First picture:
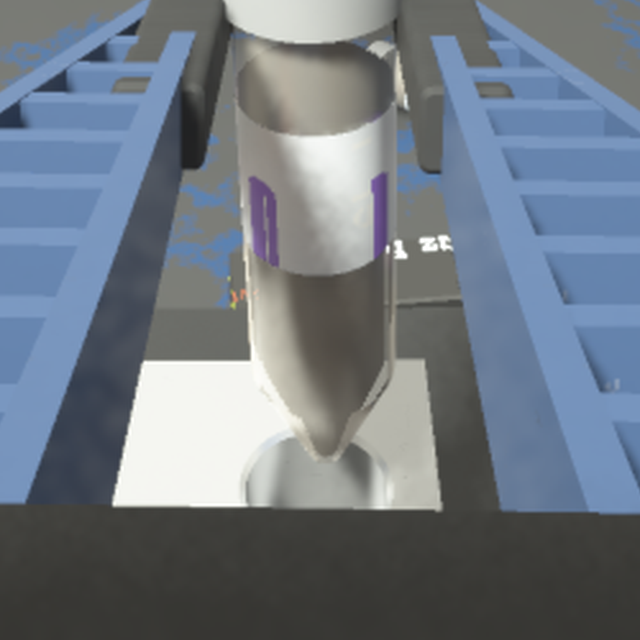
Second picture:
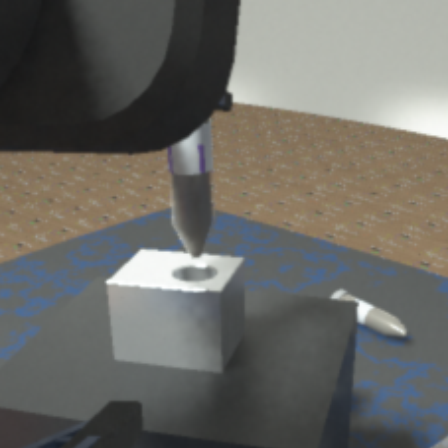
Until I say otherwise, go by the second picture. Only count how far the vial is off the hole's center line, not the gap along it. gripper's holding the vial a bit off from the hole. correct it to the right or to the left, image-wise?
to the left
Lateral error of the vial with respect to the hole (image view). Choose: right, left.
Right
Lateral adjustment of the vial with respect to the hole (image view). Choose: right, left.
Left
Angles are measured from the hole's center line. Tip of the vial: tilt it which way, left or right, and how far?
2° to the left
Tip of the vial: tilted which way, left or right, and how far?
2° to the right
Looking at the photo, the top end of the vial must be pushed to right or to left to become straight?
right
